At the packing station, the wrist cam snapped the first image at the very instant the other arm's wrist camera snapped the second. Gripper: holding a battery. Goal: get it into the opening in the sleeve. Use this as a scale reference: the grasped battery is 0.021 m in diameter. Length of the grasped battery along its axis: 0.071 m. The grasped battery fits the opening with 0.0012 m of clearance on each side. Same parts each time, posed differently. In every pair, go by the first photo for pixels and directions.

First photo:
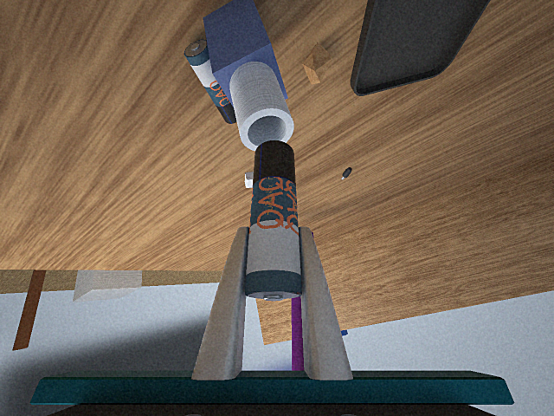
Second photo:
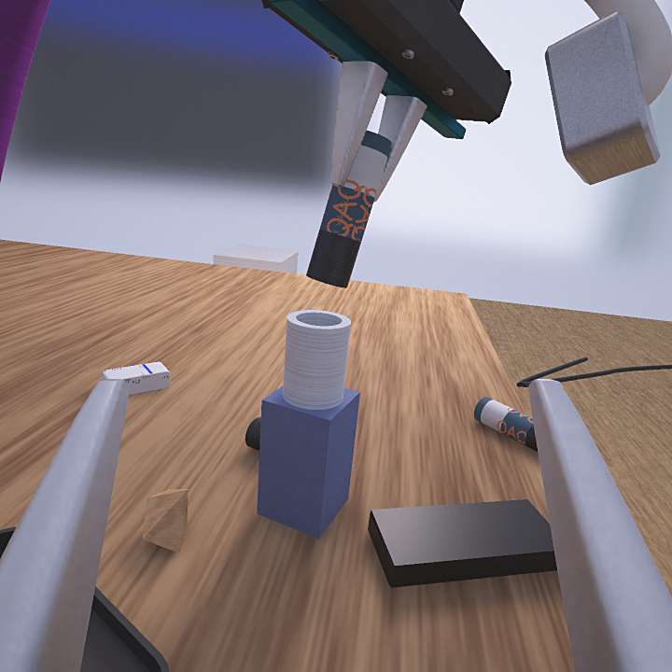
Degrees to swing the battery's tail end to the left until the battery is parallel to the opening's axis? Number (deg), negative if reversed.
-13
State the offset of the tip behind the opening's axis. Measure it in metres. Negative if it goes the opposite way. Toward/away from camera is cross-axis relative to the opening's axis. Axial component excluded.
-0.0027
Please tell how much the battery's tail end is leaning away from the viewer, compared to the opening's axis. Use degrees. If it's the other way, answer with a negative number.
-6
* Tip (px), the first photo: [274, 154]

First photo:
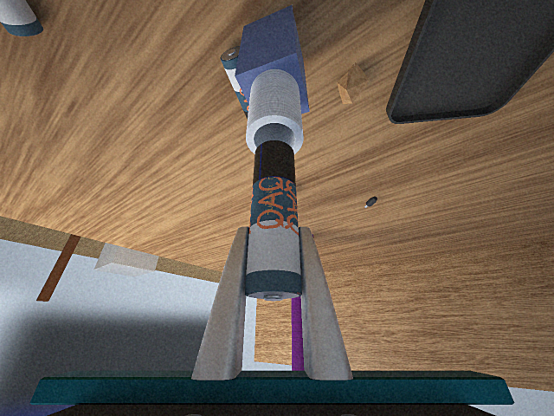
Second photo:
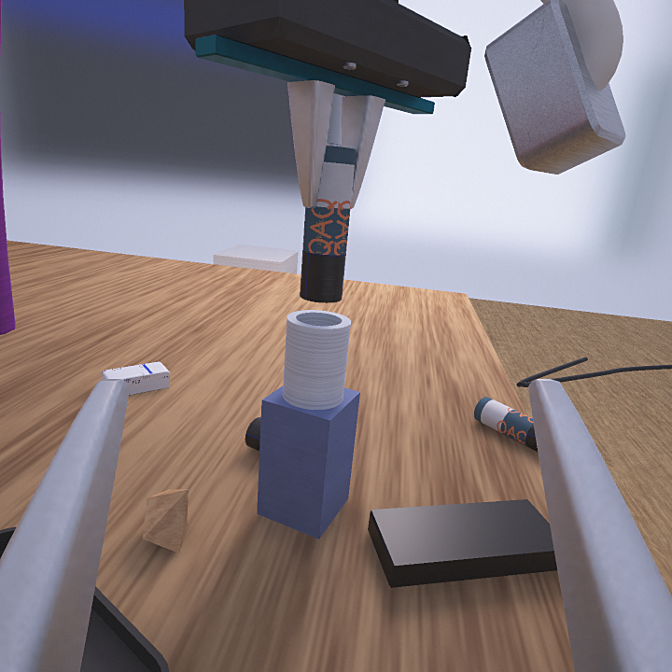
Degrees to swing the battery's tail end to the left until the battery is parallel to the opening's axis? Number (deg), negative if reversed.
0
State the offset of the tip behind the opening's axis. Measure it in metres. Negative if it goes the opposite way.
0.0000
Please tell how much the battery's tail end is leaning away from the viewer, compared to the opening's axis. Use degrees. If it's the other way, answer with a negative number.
0
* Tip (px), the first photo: [274, 154]

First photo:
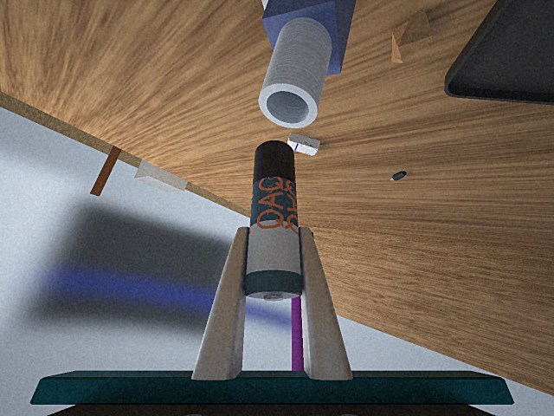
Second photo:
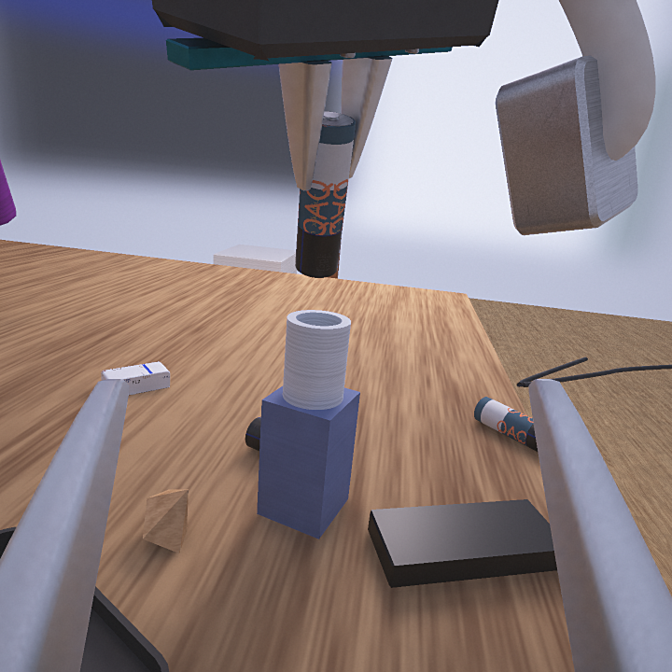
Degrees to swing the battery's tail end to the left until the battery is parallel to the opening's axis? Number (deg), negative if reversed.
11
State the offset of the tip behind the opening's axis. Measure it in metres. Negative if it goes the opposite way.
0.0059
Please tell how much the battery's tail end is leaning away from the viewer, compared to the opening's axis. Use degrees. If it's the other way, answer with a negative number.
-18
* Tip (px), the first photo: [274, 154]

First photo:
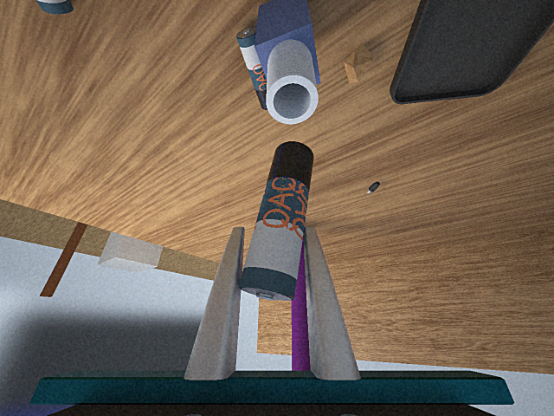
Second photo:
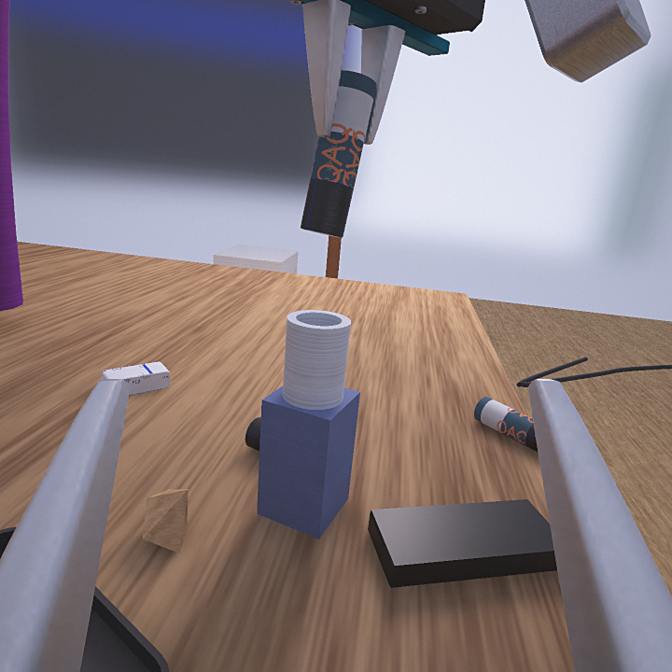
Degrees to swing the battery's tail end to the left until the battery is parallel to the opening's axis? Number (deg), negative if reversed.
-11
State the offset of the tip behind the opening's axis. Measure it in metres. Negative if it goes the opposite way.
0.0030
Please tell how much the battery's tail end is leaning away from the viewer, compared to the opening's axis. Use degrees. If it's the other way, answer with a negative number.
-1
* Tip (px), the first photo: [294, 156]
